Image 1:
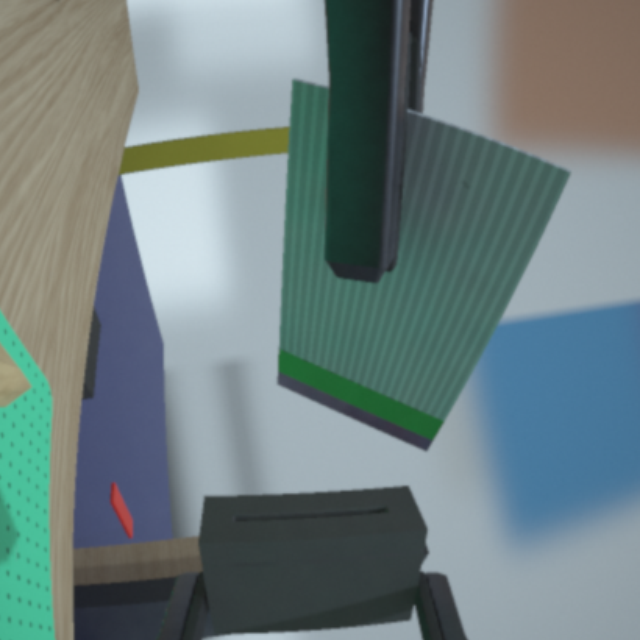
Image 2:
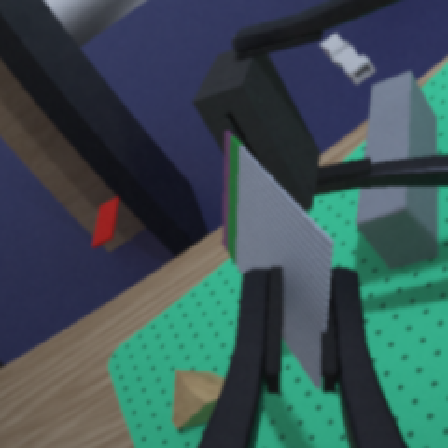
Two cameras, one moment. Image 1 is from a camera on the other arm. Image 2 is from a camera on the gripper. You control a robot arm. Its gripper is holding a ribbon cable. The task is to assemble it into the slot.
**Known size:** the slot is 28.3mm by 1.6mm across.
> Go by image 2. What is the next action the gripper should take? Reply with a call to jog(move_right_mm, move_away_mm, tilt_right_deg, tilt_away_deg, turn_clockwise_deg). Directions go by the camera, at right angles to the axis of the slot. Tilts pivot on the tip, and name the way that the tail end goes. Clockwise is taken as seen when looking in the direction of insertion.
jog(4.2, 5.1, -23, 24, -30)

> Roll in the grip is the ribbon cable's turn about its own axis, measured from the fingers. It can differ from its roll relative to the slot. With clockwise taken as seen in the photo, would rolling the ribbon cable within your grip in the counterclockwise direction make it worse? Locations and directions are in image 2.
No
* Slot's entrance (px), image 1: [311, 514]
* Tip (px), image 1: [351, 416]
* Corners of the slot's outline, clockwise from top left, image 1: [234, 514], [385, 506], [387, 511], [234, 520]
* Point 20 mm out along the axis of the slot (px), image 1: [312, 420]
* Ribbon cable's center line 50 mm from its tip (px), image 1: [421, 145]
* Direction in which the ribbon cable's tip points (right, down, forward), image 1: [-0.07, 0.61, 0.79]
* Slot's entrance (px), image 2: [254, 158]
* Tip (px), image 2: [225, 189]
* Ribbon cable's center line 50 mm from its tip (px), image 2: [316, 311]
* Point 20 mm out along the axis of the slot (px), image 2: [238, 209]
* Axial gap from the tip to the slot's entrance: 20.5 mm
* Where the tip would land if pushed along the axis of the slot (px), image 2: [243, 138]
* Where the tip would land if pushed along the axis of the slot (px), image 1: [347, 513]
